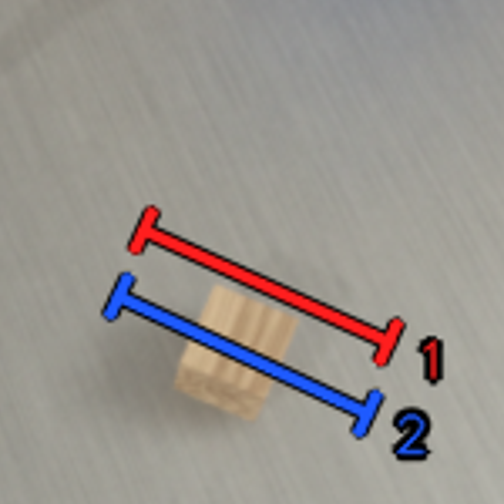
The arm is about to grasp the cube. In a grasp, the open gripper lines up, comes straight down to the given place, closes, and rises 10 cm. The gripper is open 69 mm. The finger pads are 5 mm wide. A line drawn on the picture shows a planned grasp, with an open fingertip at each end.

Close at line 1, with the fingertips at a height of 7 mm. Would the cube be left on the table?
Yes
